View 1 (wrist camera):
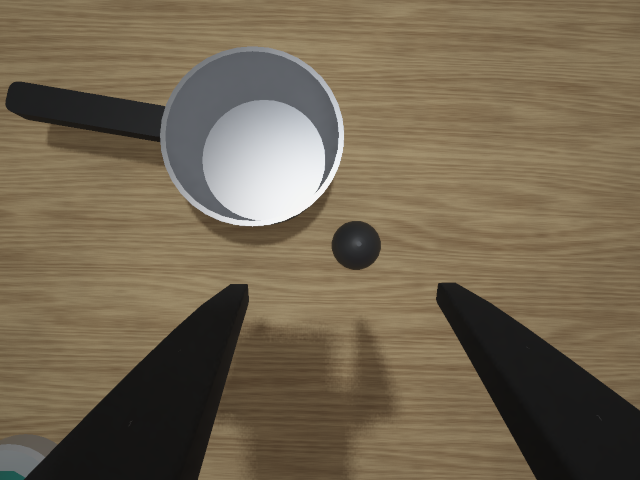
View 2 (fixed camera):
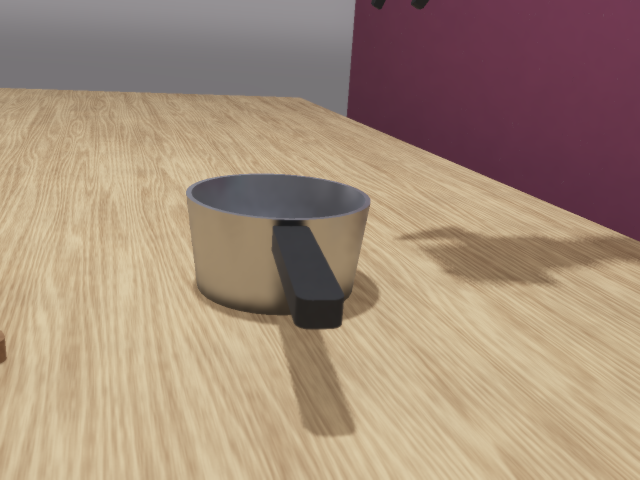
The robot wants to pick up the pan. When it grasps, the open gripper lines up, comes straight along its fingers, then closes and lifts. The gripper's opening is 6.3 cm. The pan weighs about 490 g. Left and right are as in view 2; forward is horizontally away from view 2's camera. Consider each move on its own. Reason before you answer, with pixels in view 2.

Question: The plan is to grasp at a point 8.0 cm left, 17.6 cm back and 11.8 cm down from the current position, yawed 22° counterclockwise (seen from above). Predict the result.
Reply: Open fingertips: (226, 207) and (297, 237)
Their height above the table: 7.3 cm
Way in: clear.
Between the pads: nothing. They close 1.2 cm short of it.
Answer: The fingers miss it, and close on air.

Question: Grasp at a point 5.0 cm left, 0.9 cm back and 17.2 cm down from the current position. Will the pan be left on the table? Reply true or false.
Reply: Open fingertips: (300, 219) and (325, 242)
Their height above the table: 1.8 cm
Way in: a finger hits the pan at (341, 210).
Answer: true
